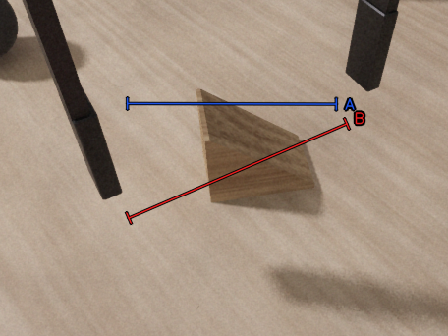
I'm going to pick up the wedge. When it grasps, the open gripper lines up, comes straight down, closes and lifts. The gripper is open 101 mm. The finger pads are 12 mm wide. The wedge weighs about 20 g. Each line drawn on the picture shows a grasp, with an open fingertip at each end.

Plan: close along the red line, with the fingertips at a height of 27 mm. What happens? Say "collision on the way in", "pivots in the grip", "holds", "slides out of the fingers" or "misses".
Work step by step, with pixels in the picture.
Open fingertips: [128, 218] and [346, 123]
Way in: clear.
The fingers overlap it by 5 mm from their tips.
They meet a corner or a slope.
That's too steep for friction to hold.
Answer: slides out of the fingers
